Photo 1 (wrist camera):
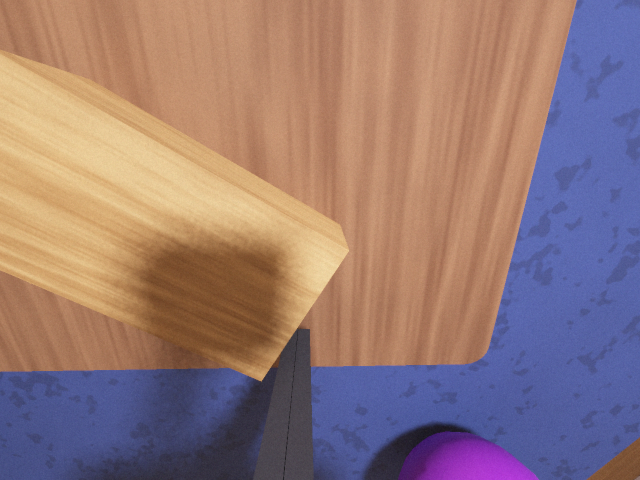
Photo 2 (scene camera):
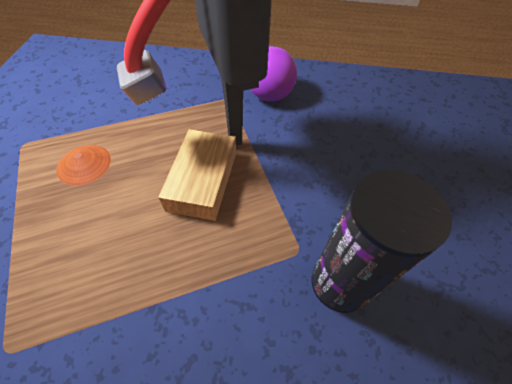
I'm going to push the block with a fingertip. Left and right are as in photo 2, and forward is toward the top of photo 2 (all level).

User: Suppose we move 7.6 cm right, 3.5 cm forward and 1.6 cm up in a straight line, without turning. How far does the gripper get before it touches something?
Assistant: All the way
